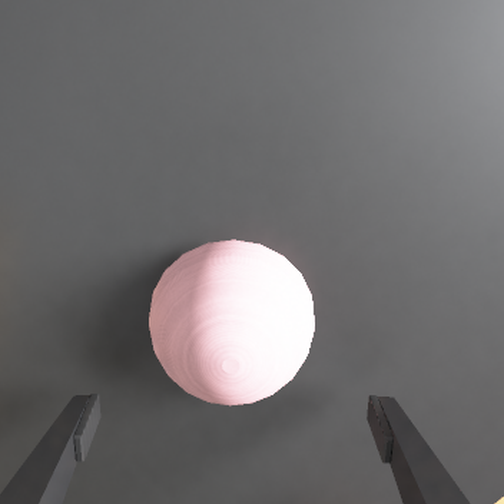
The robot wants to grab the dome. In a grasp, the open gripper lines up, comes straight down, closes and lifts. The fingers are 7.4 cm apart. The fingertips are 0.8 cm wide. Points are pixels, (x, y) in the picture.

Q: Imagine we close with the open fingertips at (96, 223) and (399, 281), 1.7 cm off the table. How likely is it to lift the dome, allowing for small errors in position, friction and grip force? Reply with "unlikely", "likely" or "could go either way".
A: unlikely
